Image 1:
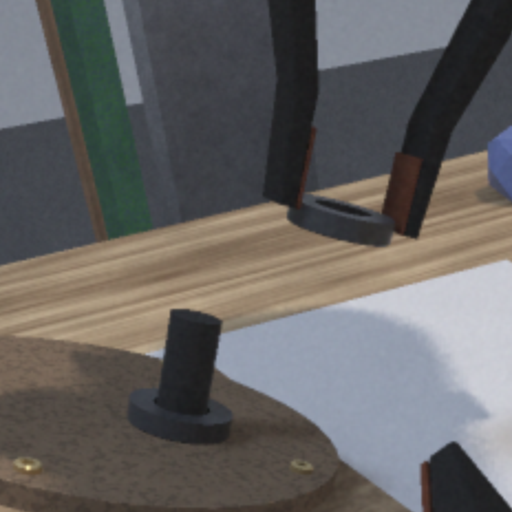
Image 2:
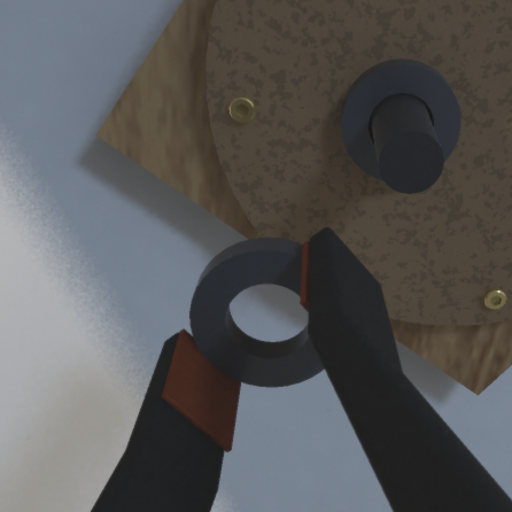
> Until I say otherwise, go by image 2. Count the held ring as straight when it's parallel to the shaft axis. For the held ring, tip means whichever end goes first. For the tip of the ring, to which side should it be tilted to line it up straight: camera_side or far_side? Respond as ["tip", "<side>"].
["tip", "camera_side"]
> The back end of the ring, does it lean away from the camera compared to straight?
No
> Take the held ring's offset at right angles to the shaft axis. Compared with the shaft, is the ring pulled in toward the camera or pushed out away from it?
Pushed out
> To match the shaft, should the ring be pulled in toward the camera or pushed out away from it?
Pulled in
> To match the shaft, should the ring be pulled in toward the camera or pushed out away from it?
Pulled in
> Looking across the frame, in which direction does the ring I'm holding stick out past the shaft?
To the left.
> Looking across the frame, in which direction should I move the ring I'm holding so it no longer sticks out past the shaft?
To the right.
